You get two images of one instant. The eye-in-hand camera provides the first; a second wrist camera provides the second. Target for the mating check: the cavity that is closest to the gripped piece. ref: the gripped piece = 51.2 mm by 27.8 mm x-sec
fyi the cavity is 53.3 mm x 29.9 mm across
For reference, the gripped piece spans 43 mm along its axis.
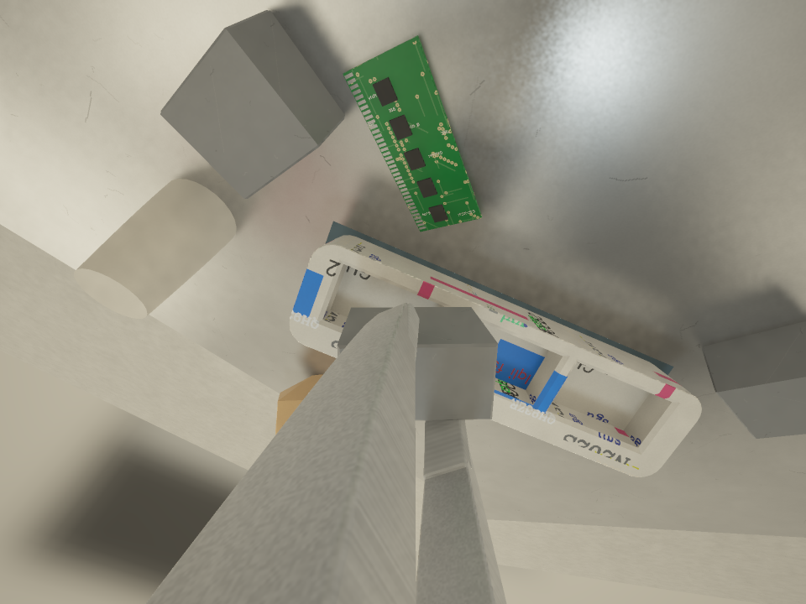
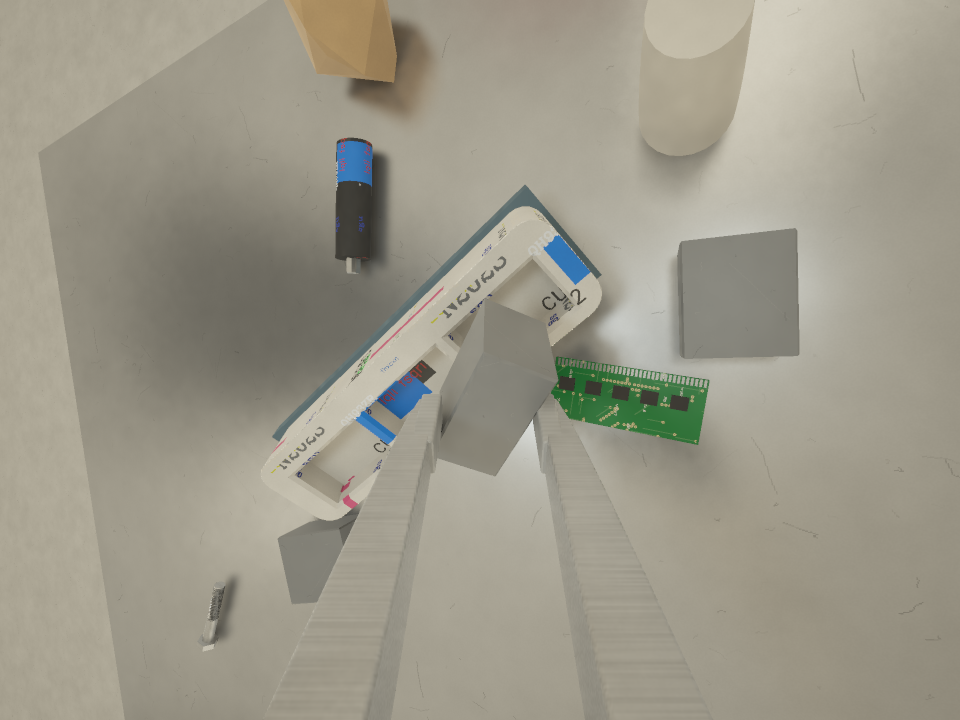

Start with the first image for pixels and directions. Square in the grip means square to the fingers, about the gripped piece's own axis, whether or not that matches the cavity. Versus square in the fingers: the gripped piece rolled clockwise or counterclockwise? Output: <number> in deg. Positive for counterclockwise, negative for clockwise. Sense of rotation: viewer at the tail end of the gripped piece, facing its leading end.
-24.2
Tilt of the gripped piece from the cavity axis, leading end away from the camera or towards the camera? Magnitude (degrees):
2.1° away
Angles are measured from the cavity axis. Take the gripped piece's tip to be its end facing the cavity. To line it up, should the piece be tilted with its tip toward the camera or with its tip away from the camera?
Tilt it 2.1° with its tip toward the camera.
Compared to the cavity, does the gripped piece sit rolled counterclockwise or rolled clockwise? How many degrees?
22.4° counterclockwise
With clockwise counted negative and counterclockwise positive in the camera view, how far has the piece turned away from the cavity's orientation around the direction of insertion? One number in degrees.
+22.4°
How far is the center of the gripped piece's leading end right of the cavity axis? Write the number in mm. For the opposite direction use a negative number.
14.2
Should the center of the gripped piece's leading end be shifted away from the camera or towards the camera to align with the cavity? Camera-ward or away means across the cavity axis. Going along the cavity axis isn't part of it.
Towards
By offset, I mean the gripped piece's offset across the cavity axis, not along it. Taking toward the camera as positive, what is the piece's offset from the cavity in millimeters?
-1.8 mm
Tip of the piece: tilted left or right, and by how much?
Left by 5.0°
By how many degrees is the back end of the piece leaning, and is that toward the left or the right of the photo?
5.0°, toward the right.
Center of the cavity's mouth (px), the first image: [384, 315]
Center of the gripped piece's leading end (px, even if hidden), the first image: [411, 337]
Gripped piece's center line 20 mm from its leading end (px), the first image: [413, 355]
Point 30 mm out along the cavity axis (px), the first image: [375, 339]
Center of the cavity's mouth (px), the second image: [510, 322]
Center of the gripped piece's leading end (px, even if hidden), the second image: [489, 357]
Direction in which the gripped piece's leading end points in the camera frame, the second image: [0.00, -0.54, 0.84]
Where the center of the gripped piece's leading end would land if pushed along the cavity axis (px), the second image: [489, 343]
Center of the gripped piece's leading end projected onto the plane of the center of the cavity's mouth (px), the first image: [412, 325]
